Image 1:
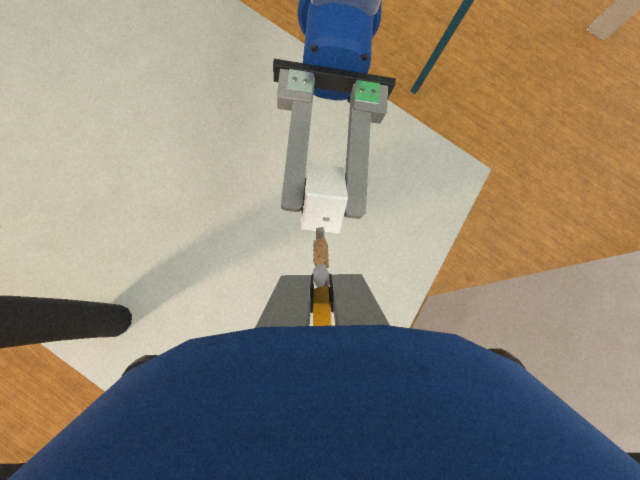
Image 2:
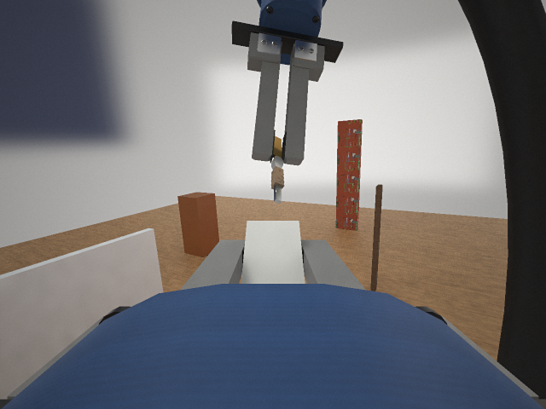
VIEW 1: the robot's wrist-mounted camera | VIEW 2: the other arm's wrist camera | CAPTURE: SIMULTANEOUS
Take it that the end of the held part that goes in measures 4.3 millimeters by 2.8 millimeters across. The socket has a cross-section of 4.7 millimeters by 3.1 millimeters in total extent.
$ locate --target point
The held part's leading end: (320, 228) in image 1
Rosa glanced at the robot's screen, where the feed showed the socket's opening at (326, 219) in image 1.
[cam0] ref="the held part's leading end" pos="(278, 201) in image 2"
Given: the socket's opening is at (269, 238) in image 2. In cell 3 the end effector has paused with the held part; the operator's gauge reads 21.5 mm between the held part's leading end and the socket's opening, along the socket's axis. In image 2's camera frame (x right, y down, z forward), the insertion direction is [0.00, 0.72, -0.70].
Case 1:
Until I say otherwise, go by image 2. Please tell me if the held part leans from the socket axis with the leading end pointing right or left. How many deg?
0°
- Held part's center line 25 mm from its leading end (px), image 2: (277, 174)
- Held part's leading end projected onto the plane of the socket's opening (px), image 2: (278, 229)
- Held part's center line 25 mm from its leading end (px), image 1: (321, 258)
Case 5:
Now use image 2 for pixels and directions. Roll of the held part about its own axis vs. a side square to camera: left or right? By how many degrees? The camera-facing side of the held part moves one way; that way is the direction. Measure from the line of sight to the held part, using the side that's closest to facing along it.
Hard to tell from this view: somewhere between 7° right and 57° right. A closer look or another angle would help.
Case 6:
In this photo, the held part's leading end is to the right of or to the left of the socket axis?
Right
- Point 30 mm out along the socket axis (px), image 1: (327, 249)
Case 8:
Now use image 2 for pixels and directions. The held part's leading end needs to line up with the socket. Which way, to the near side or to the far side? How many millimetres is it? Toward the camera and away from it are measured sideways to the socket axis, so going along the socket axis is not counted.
Far side, 7.9 mm
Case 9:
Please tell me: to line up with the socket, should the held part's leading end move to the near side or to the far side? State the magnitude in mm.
Far side, 7.9 mm
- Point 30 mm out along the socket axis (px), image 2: (269, 200)
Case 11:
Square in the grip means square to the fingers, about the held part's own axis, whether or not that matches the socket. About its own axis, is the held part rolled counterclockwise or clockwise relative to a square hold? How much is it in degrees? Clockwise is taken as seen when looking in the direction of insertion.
Unclear from this view: probably between 9° counterclockwise and 51° counterclockwise. A closer look or another angle would help.
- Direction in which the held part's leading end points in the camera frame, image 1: [-0.01, -0.63, 0.77]
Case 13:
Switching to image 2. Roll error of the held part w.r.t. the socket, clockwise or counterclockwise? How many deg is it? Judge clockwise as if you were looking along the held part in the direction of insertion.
Hard to tell from this view: probably between 14° counterclockwise and 56° counterclockwise. I'd look again from closer, or from another side.
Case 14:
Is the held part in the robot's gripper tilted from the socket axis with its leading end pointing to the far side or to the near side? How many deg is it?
0°
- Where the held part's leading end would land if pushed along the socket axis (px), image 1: (320, 208)
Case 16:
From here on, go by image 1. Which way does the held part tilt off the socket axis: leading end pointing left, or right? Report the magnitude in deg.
0°
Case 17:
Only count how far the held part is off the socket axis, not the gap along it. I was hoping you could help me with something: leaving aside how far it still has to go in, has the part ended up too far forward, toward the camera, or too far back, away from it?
forward
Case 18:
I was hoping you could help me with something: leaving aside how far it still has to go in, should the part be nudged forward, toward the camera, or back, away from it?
back
